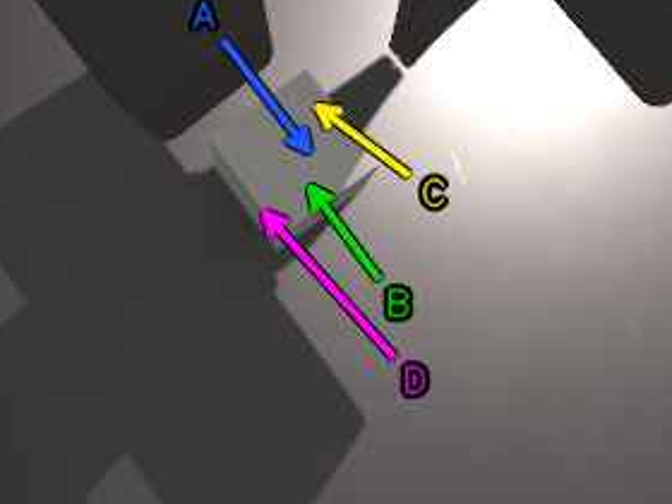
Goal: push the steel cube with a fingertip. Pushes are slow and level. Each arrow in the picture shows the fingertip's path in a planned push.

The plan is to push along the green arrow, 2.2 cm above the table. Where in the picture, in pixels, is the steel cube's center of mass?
(291, 164)

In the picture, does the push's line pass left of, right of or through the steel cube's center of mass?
Through it

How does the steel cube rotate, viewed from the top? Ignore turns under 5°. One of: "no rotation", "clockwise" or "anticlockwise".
no rotation
